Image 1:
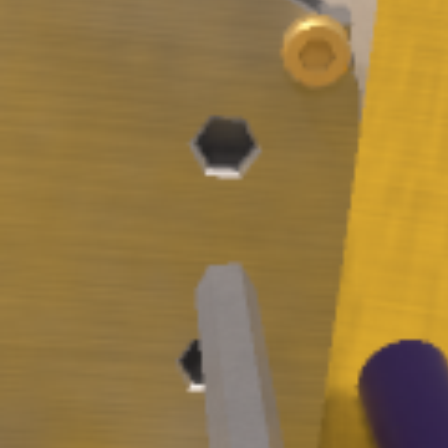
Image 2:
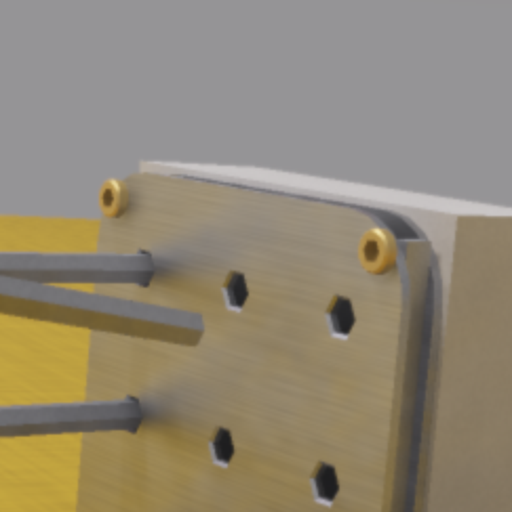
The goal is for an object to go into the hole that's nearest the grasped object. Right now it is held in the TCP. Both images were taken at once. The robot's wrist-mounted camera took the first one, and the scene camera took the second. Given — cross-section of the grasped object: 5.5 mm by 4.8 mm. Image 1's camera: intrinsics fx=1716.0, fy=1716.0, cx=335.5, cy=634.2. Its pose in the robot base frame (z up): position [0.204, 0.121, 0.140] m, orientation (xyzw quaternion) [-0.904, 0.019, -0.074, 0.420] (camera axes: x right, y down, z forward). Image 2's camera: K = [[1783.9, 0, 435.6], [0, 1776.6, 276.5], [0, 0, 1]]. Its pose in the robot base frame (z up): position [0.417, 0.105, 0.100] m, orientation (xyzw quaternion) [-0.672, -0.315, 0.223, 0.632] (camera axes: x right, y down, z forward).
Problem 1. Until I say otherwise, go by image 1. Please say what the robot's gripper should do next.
Swing the object's tail end 2 degrees to the left and 9 degrees away from the viewer, pivoting on its leading end. Twist it 6 degrees clockwise, as seen from its tail end. Shift the object 1.5 mm toward the viewer. Then guide it straight in.

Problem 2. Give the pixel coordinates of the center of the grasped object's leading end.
[225, 288]

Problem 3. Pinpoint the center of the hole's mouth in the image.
[225, 147]

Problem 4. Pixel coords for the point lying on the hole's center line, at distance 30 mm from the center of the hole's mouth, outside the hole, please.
[228, 291]

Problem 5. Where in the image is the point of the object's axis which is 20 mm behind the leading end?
[236, 371]

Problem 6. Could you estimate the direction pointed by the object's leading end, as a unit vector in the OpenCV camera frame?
[-0.10, -0.51, 0.85]

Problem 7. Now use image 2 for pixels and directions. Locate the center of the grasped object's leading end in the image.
[194, 329]

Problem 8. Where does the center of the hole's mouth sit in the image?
[340, 317]

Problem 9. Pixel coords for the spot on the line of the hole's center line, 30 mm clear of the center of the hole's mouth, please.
[176, 319]

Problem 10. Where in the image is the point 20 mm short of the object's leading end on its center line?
[77, 308]

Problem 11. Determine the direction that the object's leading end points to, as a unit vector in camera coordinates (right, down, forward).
[0.69, 0.16, 0.71]

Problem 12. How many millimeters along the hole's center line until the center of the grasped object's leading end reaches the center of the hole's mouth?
26.6 mm

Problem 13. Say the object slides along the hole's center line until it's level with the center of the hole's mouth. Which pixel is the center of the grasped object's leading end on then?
[338, 326]

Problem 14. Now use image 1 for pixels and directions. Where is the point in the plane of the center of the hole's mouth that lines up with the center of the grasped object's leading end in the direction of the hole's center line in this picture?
[222, 161]

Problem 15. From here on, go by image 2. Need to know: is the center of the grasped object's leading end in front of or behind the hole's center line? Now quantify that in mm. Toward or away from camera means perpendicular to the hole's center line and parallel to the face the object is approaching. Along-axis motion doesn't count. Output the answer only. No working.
behind, 0.4 mm
